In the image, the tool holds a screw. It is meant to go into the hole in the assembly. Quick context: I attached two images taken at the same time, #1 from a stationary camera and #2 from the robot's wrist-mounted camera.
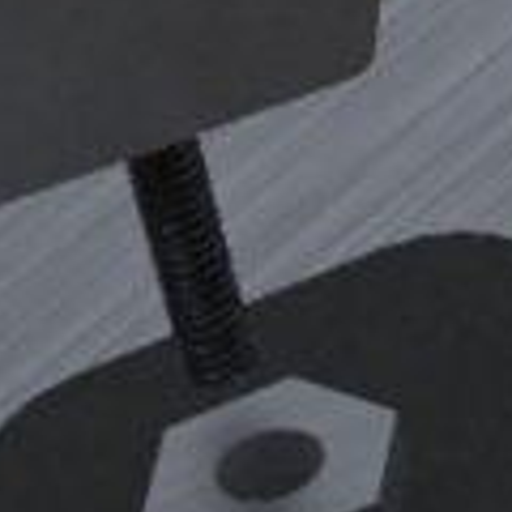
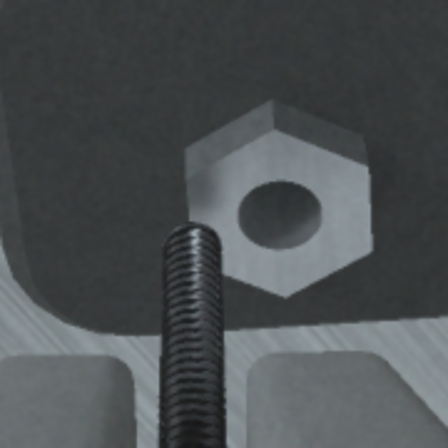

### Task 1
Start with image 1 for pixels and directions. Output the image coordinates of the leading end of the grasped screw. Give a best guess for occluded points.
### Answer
(221, 366)
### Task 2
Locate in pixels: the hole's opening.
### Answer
(269, 465)
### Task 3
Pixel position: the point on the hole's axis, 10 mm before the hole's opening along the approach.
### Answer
(212, 258)
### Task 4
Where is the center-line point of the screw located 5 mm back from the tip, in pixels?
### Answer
(193, 264)
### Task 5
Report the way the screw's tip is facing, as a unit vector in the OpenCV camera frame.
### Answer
[0.14, 0.83, 0.54]
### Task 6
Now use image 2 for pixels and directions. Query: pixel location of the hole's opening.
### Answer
(280, 215)
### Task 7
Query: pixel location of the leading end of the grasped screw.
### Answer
(192, 244)
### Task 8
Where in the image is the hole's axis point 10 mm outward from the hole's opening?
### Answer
(289, 354)
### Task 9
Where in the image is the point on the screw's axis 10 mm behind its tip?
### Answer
(192, 388)
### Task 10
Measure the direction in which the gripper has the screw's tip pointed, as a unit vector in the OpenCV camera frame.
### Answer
[0.00, -0.45, 0.90]
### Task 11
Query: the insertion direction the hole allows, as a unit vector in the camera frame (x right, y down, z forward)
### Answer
[-0.01, -0.45, 0.89]
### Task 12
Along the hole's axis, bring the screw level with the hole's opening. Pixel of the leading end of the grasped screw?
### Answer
(192, 220)
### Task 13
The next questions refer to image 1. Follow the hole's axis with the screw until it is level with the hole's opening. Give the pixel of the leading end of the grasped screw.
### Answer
(231, 404)
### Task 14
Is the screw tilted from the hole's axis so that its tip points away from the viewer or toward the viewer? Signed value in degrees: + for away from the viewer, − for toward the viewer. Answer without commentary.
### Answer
-0.1
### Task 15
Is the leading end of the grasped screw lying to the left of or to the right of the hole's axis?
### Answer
left
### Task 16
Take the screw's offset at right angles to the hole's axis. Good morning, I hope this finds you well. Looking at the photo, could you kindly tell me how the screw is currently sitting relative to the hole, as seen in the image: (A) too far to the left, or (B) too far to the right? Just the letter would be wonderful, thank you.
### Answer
A
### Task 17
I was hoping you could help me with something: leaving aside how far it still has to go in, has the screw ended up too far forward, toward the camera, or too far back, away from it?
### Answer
back
